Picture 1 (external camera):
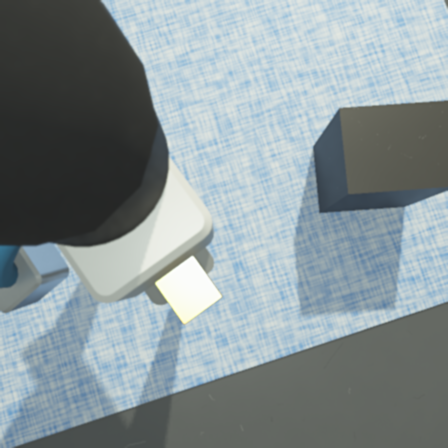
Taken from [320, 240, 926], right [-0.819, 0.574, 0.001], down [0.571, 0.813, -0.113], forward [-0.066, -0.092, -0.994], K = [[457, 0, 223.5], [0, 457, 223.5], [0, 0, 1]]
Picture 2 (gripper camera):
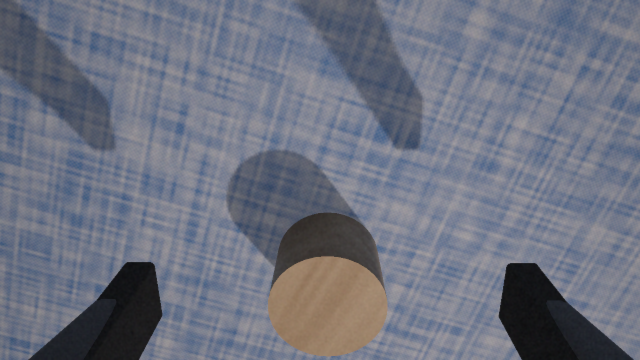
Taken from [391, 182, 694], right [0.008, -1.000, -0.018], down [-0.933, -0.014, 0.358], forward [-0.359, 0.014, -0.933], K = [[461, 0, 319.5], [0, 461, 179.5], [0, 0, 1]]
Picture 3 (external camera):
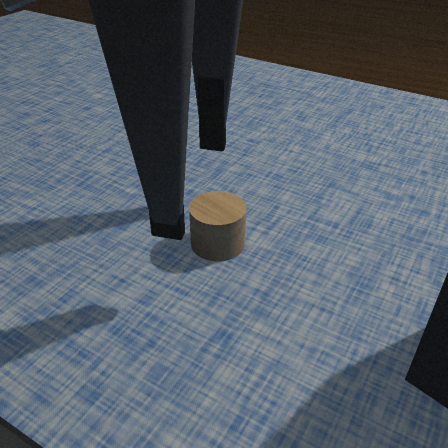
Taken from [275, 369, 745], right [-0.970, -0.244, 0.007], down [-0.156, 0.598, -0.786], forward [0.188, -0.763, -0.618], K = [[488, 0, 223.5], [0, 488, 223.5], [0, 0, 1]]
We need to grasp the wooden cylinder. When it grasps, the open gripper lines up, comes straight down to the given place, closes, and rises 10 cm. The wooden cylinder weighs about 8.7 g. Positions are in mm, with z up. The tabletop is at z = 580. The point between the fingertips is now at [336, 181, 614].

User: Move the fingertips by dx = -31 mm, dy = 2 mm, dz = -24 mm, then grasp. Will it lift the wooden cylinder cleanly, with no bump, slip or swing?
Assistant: No.

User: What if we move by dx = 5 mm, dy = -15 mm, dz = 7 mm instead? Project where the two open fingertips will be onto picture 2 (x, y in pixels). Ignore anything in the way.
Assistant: [223, 287] and [600, 288]
